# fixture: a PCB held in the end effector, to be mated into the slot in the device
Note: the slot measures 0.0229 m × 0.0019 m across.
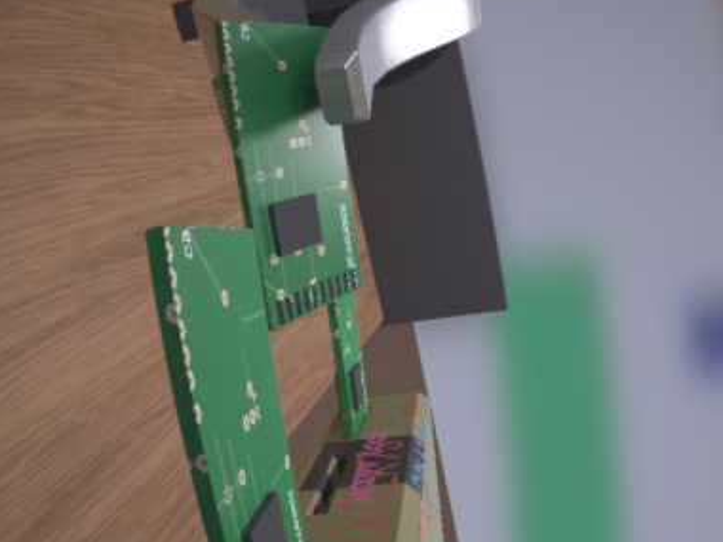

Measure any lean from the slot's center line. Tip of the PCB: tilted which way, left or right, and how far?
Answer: 2° to the right
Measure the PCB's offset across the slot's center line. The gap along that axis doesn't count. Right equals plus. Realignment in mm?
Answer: -2.2 mm
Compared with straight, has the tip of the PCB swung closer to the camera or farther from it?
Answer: farther
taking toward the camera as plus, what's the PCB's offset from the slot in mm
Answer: -6.7 mm
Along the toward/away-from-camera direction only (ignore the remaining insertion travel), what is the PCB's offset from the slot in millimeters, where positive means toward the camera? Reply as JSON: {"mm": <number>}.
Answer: {"mm": -6.7}
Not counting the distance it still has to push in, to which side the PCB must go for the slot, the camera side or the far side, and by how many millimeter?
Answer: To the camera side, 6.7 mm.
